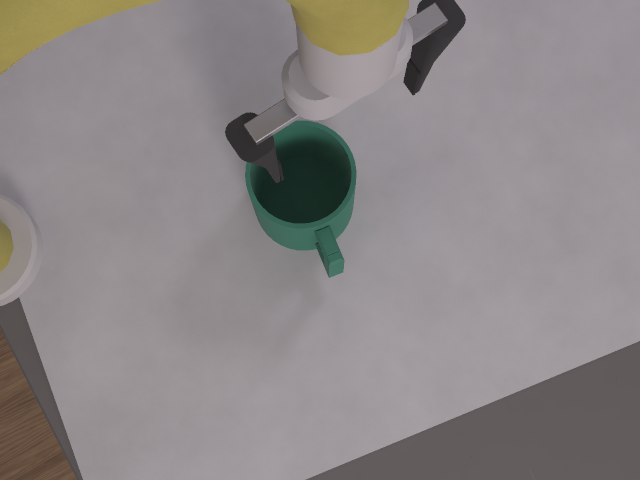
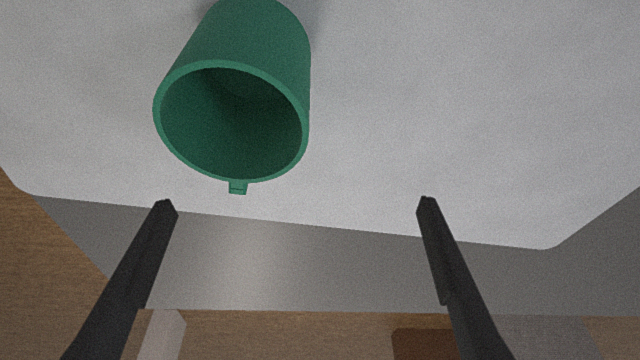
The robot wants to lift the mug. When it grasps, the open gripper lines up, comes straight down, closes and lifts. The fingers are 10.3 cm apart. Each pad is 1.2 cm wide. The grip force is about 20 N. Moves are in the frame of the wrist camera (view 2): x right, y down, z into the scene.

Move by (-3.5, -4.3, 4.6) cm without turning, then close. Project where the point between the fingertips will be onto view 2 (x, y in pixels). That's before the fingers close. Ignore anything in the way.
(241, 123)

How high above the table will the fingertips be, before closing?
7.3 cm

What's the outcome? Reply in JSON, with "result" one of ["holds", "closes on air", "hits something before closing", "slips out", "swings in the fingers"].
{"result": "holds"}

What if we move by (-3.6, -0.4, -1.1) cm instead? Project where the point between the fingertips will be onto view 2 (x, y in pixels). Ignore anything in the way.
(201, 197)

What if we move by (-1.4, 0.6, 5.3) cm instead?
(279, 208)

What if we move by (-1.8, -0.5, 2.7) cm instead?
(265, 191)

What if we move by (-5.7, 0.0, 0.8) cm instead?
(170, 203)

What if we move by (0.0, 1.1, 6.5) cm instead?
(304, 214)

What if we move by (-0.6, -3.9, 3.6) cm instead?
(290, 127)

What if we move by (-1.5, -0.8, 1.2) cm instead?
(265, 186)

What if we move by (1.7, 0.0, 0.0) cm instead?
(337, 205)
